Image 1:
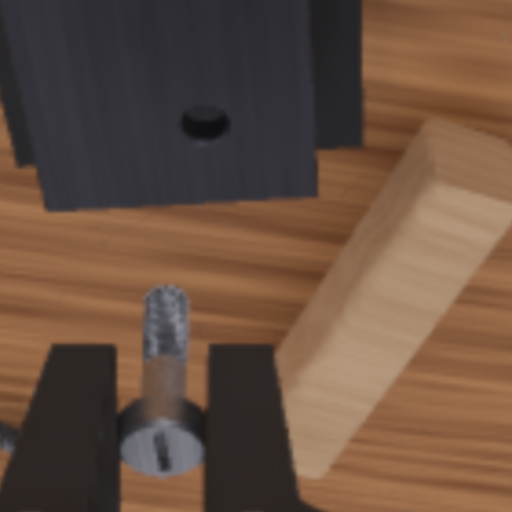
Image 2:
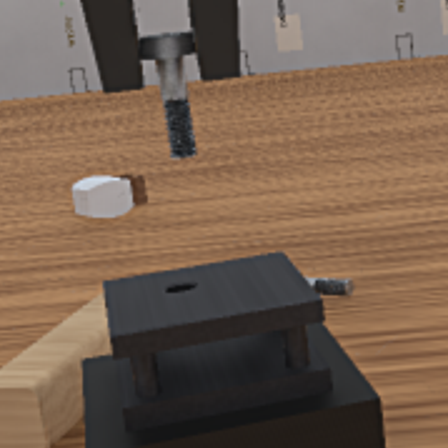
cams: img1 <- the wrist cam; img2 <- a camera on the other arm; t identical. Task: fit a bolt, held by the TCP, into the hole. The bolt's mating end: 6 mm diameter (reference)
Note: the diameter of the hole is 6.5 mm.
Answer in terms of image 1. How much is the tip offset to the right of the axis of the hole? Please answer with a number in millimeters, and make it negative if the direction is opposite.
-4.5

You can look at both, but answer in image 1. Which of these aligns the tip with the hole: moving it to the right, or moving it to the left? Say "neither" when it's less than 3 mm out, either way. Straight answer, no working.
Right

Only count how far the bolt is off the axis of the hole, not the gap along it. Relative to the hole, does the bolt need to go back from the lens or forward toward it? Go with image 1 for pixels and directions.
Forward toward the lens, 8.4 mm.

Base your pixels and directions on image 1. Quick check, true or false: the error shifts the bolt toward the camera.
False

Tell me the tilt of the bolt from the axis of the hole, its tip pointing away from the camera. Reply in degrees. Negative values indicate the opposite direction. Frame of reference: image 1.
0
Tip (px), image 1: (166, 299)
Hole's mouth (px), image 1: (204, 126)
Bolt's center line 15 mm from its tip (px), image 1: (164, 385)
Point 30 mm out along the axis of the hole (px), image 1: (201, 278)
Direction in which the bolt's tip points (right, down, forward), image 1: [-0.01, -0.75, 0.67]
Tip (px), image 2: (184, 156)
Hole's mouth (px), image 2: (180, 286)
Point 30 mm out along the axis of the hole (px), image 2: (158, 146)
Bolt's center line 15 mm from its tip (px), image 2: (173, 85)
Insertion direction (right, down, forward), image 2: [0.10, 0.96, 0.26]
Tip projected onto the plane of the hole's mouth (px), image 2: (201, 273)
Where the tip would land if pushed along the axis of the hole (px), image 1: (171, 169)
